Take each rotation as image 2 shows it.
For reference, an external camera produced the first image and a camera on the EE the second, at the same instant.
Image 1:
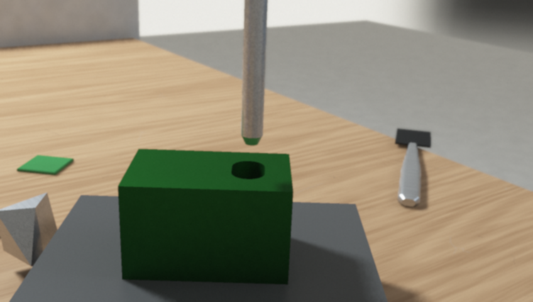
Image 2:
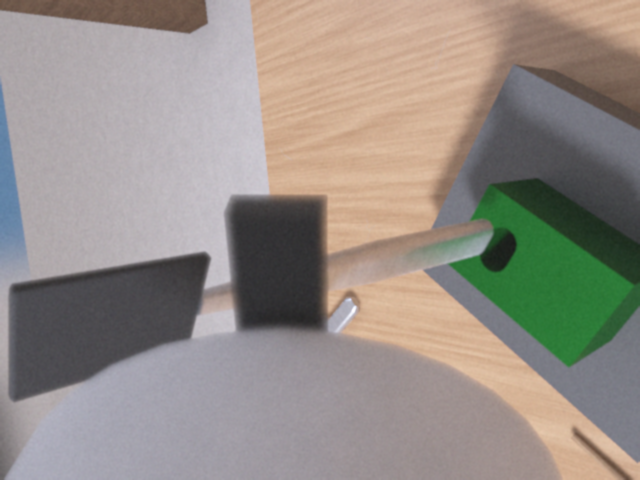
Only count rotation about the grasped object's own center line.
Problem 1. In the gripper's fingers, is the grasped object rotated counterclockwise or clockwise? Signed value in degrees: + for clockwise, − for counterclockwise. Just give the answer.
16
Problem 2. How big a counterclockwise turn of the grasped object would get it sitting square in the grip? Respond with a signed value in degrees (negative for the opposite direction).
16
